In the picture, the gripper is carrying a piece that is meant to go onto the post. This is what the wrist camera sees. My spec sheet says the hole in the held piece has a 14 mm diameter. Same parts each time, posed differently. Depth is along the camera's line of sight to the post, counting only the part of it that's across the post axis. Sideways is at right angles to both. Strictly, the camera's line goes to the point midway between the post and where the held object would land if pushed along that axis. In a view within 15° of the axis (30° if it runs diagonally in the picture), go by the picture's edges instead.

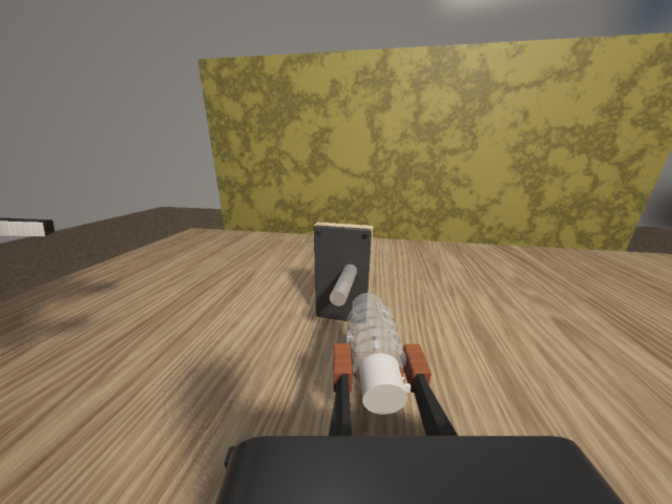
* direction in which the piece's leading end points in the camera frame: [0.00, -0.41, 0.91]

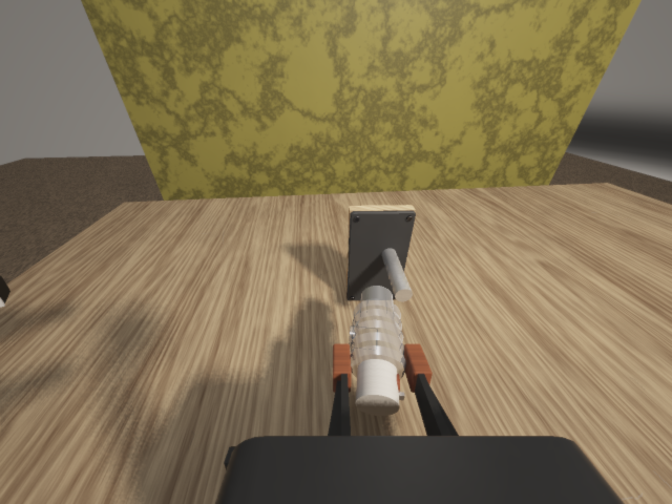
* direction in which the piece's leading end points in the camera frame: [0.13, -0.57, 0.81]

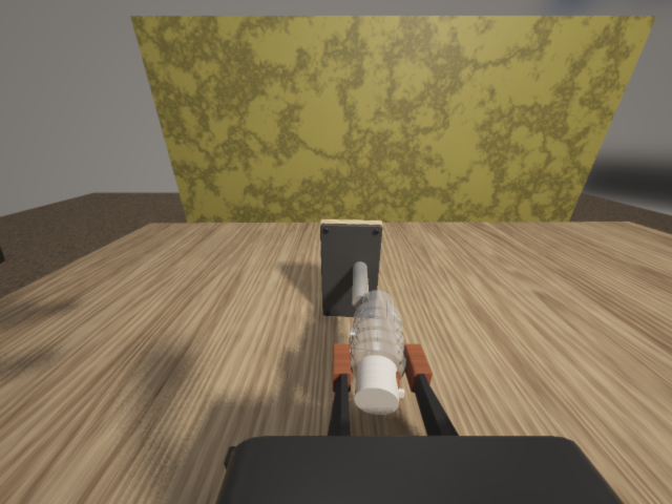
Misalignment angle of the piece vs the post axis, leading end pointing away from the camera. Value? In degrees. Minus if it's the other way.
-2
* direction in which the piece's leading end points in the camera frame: [0.15, -0.47, 0.87]

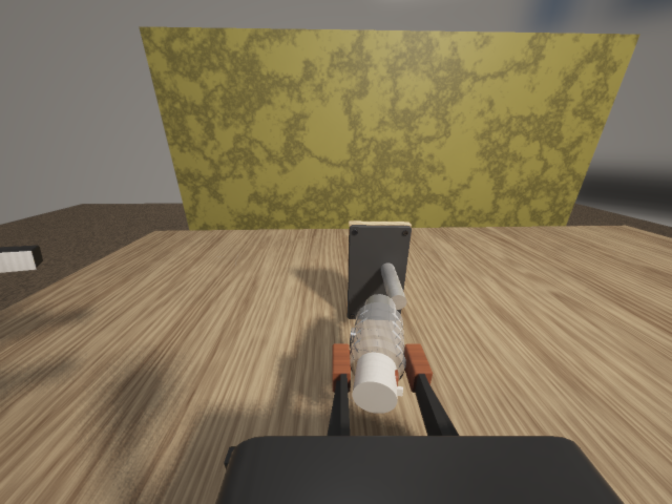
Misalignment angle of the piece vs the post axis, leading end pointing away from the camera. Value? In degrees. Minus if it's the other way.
3
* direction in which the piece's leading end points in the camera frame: [0.19, -0.38, 0.90]

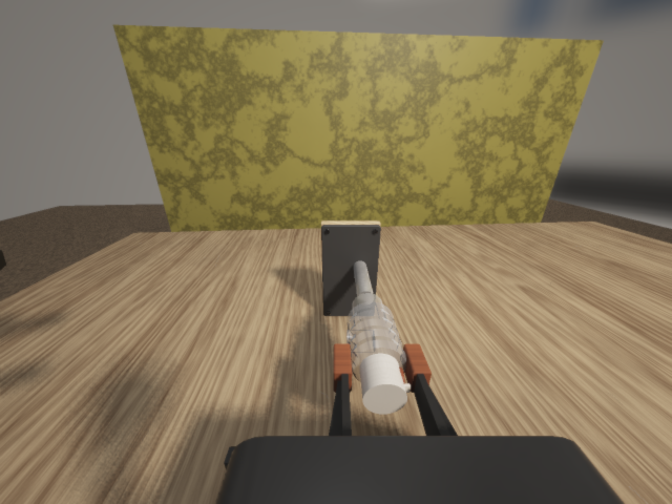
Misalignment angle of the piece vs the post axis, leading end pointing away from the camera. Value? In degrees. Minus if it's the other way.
0
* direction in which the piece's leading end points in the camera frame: [0.00, -0.41, 0.91]

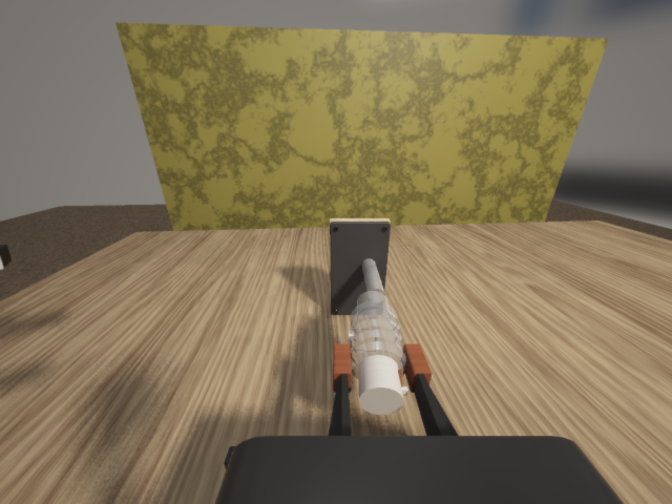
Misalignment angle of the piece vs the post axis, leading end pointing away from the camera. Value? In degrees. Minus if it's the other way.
-2
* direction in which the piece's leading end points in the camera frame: [0.07, -0.45, 0.89]

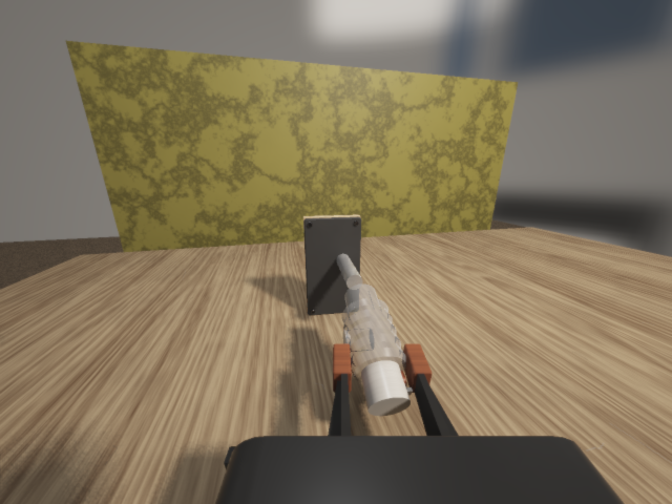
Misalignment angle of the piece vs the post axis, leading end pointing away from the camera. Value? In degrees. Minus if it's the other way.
-17
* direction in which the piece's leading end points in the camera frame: [-0.12, -0.60, 0.79]

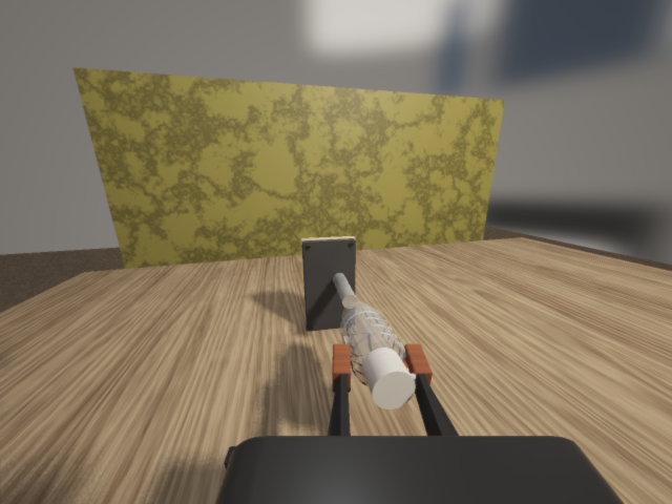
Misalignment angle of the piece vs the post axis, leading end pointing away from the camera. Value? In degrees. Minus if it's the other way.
2
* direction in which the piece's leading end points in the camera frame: [-0.16, -0.23, 0.96]
